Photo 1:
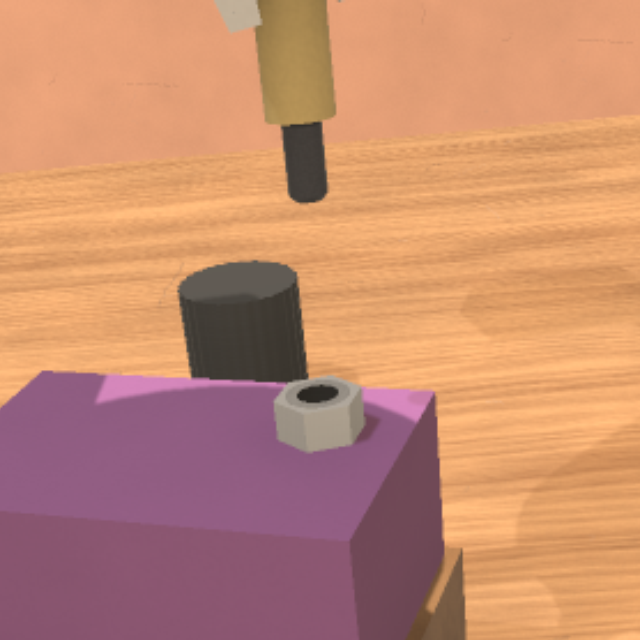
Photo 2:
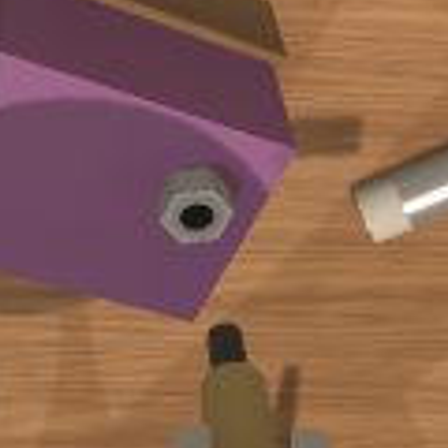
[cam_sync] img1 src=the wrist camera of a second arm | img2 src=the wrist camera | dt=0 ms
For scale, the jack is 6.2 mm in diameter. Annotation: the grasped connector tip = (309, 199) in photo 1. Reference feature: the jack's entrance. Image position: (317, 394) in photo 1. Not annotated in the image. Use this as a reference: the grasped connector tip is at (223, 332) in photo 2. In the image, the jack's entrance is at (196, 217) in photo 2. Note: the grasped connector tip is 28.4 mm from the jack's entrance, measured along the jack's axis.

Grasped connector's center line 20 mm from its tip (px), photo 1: (293, 46)
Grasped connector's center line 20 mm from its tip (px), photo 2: (240, 439)
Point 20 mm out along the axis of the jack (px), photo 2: (207, 300)
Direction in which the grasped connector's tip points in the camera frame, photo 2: [-0.11, -0.40, 0.91]
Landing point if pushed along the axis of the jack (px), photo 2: (206, 209)
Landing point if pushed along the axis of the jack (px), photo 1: (327, 388)
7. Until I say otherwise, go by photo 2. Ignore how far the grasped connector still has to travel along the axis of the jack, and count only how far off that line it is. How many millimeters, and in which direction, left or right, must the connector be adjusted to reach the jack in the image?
2 mm, left
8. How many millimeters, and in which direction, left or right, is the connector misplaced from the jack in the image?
2 mm, right
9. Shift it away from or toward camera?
Away
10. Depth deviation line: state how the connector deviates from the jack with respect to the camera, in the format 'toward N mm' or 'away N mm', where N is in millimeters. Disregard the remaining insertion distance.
toward 1 mm
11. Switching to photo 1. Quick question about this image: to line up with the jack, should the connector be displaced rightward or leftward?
It should be displaced leftward.
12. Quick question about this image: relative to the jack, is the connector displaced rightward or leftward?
It's displaced rightward.
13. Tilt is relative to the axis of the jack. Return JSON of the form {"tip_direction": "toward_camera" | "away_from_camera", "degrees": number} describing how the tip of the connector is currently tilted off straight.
{"tip_direction": "toward_camera", "degrees": 4}
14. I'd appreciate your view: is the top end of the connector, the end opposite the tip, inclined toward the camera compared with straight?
No
